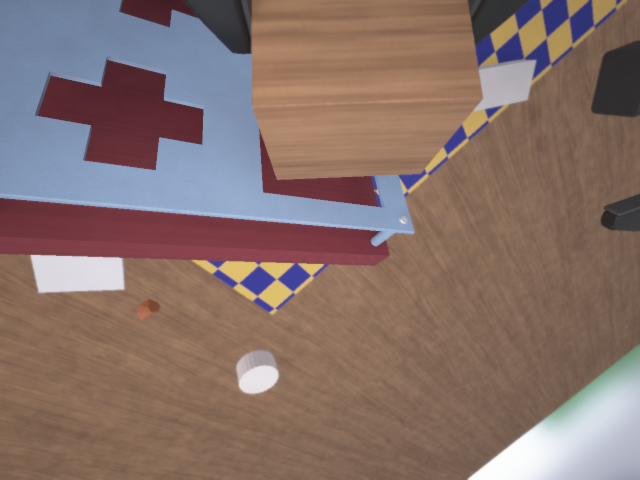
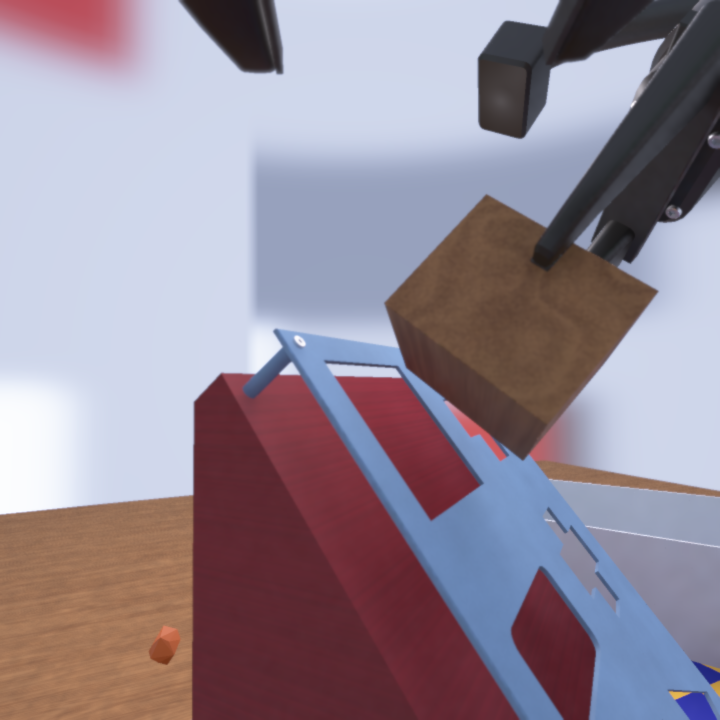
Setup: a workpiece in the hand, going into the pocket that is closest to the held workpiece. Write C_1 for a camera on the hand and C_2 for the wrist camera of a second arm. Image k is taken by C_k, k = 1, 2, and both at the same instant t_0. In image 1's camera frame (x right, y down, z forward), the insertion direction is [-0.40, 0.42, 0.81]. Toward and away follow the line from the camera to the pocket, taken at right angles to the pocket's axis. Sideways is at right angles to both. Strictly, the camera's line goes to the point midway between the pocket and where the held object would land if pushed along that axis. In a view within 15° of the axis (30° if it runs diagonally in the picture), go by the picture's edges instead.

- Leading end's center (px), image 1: (344, 111)
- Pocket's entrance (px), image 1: (320, 148)
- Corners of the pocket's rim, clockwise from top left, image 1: (256, 88), (362, 116), (384, 207), (262, 192)
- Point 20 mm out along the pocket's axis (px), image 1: (341, 114)
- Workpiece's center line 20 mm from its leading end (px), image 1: (349, 76)
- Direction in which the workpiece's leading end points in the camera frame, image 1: [-0.01, 0.18, 0.98]
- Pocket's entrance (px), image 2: (411, 427)
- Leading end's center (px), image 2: (459, 389)
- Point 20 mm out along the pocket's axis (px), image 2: (457, 390)
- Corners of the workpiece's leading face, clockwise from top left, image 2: (383, 303), (547, 425), (523, 461), (405, 367)
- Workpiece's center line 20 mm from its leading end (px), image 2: (500, 343)
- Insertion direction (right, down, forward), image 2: [-0.69, 0.63, 0.35]
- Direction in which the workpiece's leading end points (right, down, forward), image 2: [-0.67, 0.73, -0.13]
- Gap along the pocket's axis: 21.1 mm
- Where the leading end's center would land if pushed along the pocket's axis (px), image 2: (410, 429)
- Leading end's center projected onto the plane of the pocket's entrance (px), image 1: (322, 147)
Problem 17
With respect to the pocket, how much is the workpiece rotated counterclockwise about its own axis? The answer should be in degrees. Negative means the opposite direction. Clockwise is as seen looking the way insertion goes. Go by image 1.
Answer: -2
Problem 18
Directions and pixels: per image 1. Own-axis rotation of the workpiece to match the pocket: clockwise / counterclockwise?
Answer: Counterclockwise
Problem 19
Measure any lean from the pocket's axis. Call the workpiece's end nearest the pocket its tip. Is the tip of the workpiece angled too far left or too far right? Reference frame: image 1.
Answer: Too far right
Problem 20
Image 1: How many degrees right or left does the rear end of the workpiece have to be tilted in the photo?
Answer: 13° right.
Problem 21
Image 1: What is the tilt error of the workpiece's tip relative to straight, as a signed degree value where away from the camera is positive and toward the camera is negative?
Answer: +25°
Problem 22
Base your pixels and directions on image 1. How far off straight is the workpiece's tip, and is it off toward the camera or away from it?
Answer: 25°, away from the camera
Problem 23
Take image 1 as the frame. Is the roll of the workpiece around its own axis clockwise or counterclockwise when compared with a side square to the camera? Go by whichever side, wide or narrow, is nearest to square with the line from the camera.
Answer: Counterclockwise
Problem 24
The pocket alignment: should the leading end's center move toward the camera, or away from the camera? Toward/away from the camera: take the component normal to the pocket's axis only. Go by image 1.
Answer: Toward
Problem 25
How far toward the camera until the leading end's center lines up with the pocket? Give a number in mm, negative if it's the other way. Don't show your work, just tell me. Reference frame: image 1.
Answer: 1.0
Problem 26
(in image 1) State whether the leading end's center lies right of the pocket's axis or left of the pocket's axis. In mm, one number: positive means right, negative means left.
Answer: 0.7
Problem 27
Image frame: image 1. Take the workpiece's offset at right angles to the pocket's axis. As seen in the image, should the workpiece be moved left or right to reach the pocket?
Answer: Left
